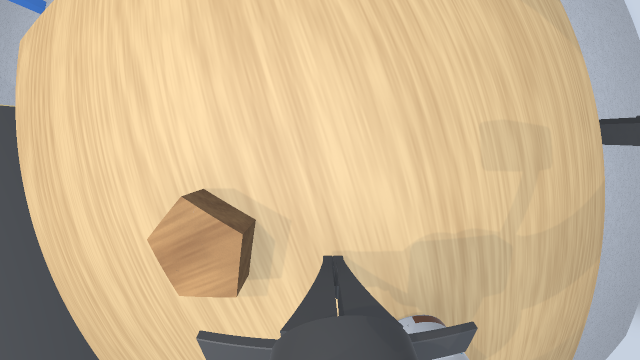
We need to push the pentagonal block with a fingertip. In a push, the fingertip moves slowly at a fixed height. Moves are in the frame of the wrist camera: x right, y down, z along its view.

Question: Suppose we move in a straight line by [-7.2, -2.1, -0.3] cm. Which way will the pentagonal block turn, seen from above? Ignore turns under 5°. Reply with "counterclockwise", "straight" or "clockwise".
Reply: counterclockwise
